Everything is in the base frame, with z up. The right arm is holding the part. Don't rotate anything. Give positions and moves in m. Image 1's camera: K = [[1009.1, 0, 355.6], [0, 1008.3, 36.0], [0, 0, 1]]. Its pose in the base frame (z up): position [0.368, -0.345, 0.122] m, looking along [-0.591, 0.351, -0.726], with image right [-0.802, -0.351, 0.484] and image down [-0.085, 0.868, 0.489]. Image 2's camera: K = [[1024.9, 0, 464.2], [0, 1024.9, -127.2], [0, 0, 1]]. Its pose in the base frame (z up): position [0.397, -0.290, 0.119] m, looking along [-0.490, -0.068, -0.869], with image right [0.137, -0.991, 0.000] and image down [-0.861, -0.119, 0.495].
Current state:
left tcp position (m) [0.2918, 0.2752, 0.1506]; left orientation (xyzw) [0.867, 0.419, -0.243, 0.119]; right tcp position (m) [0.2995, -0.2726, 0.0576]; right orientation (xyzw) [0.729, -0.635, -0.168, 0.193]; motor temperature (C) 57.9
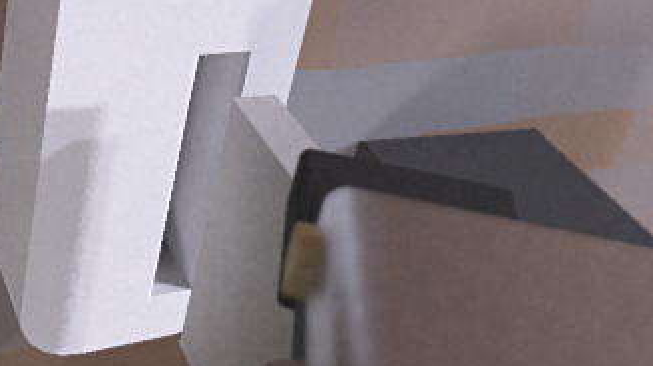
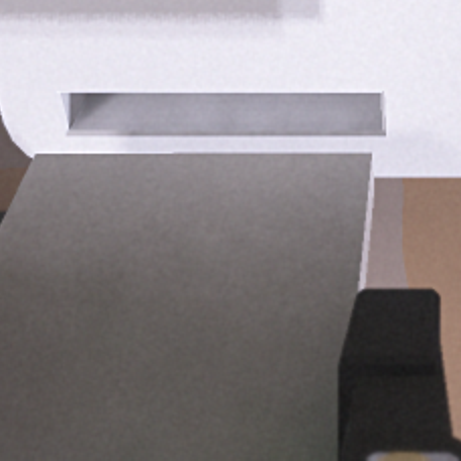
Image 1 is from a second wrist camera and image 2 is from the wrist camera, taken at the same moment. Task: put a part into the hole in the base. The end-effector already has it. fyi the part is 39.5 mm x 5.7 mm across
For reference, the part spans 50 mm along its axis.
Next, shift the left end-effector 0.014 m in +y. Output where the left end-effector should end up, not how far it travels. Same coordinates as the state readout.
[0.2918, 0.2892, 0.1506]
